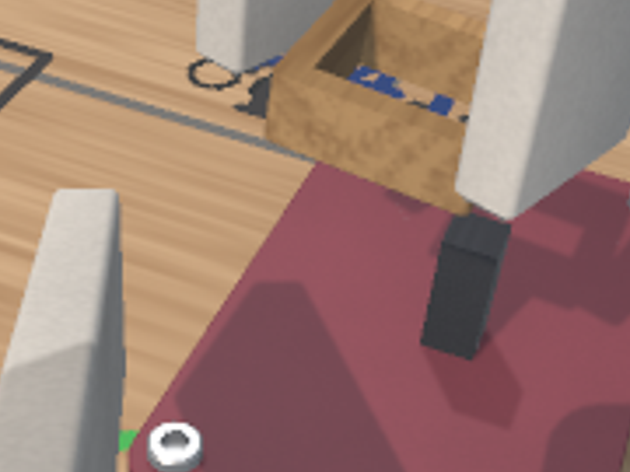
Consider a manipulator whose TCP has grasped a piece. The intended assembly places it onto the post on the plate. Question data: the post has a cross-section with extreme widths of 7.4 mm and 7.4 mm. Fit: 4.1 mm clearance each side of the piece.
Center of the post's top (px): [477, 233]
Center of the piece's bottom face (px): [400, 124]
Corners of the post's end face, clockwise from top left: [457, 208], [512, 225], [498, 258], [441, 241]
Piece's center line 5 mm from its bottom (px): [410, 83]
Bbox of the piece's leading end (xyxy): [259, 42, 530, 220]
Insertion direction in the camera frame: [-0.09, 0.72, 0.69]
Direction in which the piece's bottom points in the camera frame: [-0.14, 0.71, 0.69]
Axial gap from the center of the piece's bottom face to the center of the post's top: 25.4 mm
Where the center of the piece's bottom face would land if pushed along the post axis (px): [370, 305]
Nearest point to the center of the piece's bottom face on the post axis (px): [519, 58]
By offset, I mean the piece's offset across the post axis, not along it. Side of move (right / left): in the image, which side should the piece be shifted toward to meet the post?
Right
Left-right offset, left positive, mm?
10.9 mm
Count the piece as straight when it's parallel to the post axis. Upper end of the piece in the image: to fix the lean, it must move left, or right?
left
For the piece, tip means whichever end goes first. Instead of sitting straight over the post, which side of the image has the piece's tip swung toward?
Left
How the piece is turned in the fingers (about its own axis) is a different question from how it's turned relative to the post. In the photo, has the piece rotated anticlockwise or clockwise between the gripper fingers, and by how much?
It has rotated 17.9° anticlockwise between the fingers.
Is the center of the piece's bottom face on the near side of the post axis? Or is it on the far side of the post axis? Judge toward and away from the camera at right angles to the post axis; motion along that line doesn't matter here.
Near side
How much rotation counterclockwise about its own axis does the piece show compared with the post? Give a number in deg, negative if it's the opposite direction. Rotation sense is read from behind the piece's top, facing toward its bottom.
-3.0
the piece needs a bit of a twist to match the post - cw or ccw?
ccw
